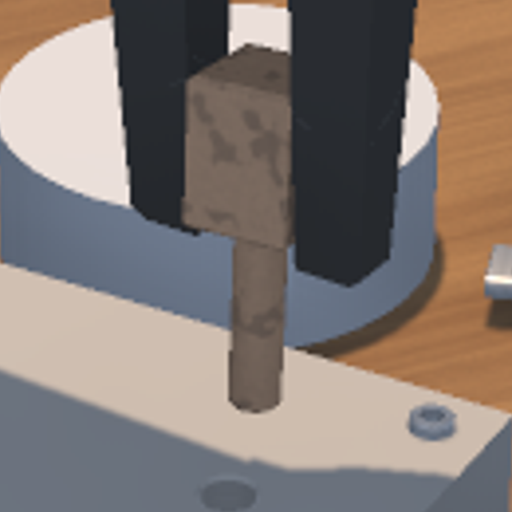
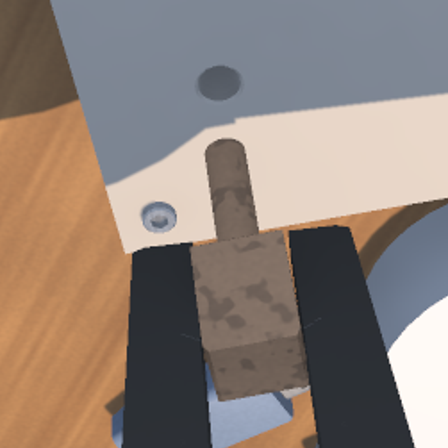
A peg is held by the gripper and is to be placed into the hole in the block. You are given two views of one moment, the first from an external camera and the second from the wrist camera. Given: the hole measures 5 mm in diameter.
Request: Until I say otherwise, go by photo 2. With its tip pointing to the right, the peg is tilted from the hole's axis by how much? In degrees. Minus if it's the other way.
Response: -2

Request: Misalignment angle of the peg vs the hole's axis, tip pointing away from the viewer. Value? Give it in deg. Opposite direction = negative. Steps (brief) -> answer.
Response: If it were straight, the peg would be seen about 39° from end-on
It's seen about 45° from end-on
Its tail end leans 45 - 39 = 6° away from the viewer, so its tip points toward the viewer
Answer: -6

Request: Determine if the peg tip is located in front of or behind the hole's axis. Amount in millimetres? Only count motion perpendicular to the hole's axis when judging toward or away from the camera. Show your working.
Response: Photo 2: tip at (224, 150), hole at (219, 85)
Photo 1: tip at (254, 402), hole at (228, 493)
Let g be the gap along the axis, d the offset away from photo 2's camera, and s the offset to the right in photo 2
s ≈ -0.3 mm
In photo 2 it looks 7.4 mm out along the axis: 0.6 g + 0.8 d = 7.4
In photo 1 it looks 7.8 mm out along the axis: 0.83 g + 0.47 d + 0.32 s = 7.8
Solving: g = 7.4 mm, d = 3.7 mm
Answer: 3.7 mm behind
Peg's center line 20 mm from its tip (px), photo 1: (263, 191)
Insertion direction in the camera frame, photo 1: [0.01, 0.84, 0.55]
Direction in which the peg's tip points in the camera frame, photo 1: [-0.03, 0.89, 0.46]
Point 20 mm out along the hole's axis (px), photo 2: (232, 197)
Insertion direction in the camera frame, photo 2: [-0.07, -0.66, 0.75]
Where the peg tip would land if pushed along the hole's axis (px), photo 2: (220, 110)
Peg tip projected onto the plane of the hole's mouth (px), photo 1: (254, 474)
